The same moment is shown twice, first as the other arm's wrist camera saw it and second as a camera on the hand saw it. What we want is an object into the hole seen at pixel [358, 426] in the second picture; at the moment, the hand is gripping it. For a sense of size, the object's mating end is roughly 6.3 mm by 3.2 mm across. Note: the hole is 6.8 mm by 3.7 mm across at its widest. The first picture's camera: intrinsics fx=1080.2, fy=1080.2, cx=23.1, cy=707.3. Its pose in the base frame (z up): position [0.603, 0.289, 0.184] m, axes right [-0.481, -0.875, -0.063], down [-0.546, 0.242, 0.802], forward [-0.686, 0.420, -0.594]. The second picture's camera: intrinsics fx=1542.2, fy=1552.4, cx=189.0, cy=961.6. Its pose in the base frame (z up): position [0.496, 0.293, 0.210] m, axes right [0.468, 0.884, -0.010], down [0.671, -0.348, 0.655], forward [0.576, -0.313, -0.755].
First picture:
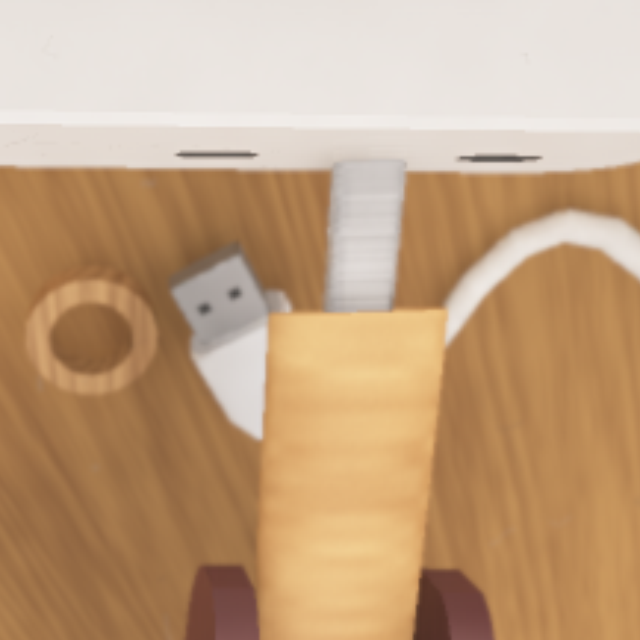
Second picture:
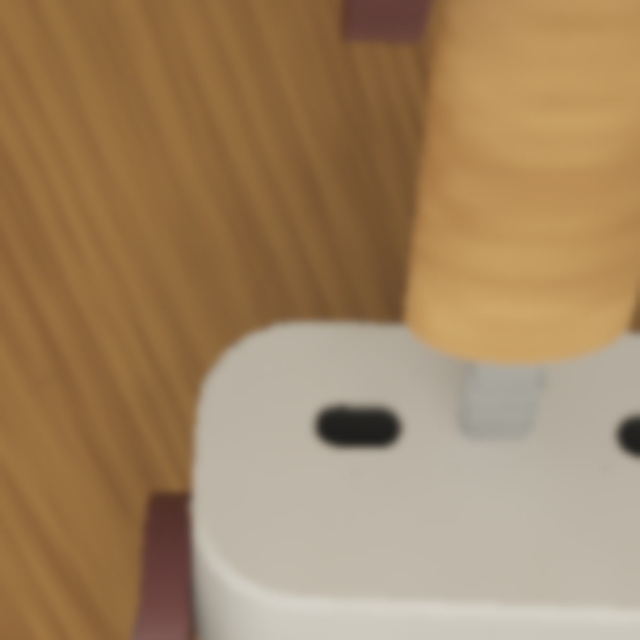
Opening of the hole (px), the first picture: (498, 158)
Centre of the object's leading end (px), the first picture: (369, 161)
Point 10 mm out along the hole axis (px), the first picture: (479, 283)
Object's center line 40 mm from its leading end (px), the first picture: (334, 604)
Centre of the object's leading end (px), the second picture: (494, 424)
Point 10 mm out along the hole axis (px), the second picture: (370, 344)
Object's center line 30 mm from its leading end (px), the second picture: (558, 114)
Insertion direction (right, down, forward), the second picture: [0.01, 0.27, 0.96]
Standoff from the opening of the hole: 0.3 mm
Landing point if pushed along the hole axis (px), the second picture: (494, 427)
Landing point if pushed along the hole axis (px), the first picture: (370, 157)
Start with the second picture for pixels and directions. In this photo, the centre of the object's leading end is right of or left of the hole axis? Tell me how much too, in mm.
Right, 10.7 mm
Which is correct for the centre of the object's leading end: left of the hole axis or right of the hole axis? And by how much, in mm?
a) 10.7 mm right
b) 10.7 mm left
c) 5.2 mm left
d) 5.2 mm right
a
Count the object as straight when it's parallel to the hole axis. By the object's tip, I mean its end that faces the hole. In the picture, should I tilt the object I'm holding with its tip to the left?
Yes
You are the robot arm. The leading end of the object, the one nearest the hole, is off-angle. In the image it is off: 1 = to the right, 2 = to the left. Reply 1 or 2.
1
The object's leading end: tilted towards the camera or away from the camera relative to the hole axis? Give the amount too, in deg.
Towards, 1°
